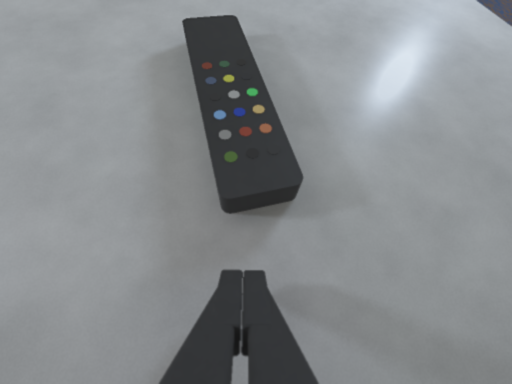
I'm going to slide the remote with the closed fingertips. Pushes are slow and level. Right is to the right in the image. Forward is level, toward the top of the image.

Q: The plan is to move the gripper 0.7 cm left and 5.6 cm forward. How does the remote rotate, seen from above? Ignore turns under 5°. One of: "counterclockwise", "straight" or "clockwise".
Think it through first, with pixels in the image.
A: The push goes from (242, 280) to (233, 173).
In the image, it goes mostly up.
The center of mass is at (230, 94).
The push's line passes through the center of mass.
Pushing up, through the center of mass, slides it with almost no turn.
Answer: straight
